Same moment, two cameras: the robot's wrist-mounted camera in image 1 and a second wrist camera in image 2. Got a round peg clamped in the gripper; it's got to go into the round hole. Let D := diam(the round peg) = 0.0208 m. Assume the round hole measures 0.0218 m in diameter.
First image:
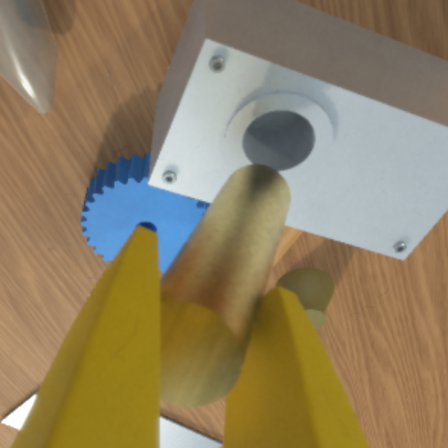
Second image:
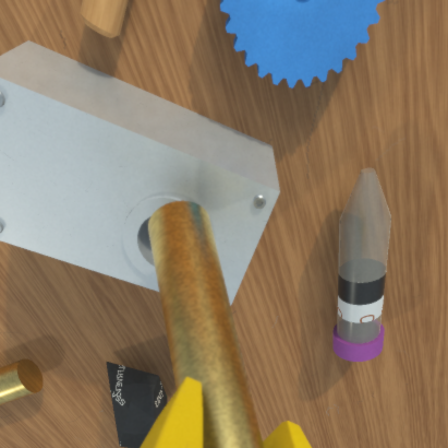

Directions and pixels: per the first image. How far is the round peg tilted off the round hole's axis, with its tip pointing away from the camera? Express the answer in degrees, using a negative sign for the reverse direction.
24

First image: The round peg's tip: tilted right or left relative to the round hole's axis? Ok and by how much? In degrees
Right, 8°

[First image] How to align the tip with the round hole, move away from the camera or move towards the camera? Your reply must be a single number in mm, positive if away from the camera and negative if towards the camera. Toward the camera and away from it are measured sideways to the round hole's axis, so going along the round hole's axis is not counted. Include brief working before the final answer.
The first image: tip at (256, 197), round hole at (278, 141)
The second image: tip at (179, 225), round hole at (167, 243)
Let g be the gap along the axis, d the offset away from the first image's camera, and s the offset to the right in the first image
s ≈ -8.3 mm
In the first image it looks 15.3 mm out along the axis: 0.58 g + 0.82 d + 0.03 s = 15.3
In the second image it looks -6.3 mm out along the axis: 0.45 g - 0.8 d + 0.39 s = -6.3
Solving: g = 11.9 mm, d = 10.5 mm
Answer: -10.5
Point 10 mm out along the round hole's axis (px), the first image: (281, 162)
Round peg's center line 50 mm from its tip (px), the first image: (227, 259)
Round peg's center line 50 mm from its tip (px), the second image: (206, 357)
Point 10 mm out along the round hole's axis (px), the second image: (164, 256)
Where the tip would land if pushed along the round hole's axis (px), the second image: (182, 210)
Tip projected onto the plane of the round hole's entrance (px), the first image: (254, 173)

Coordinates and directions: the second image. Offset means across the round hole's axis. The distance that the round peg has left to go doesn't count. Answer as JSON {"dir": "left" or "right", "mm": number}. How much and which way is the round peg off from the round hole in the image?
{"dir": "right", "mm": 3.0}

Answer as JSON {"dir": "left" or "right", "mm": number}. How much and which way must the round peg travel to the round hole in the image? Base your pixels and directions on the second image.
{"dir": "left", "mm": 3.0}
